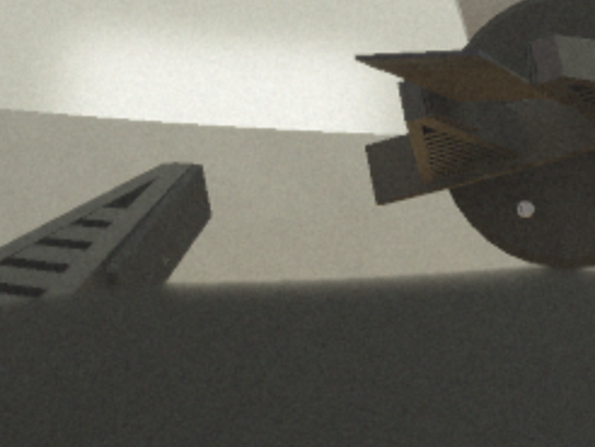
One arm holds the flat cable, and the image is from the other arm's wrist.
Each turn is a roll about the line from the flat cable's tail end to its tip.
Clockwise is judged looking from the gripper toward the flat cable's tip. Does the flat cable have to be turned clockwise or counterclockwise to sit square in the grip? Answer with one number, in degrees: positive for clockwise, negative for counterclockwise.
+14

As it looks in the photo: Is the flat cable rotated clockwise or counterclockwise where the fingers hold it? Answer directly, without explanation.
clockwise

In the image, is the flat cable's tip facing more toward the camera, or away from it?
toward
